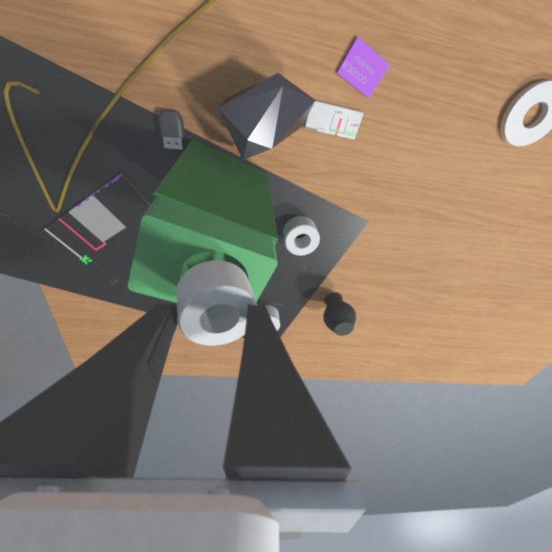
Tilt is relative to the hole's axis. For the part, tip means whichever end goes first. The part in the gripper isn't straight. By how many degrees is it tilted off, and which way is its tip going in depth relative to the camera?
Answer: 4.1°, tip away from the camera
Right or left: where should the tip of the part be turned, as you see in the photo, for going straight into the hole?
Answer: right
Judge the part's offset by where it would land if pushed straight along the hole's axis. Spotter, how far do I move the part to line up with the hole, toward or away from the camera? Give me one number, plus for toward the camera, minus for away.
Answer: -1.6 mm
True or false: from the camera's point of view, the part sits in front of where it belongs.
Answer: True
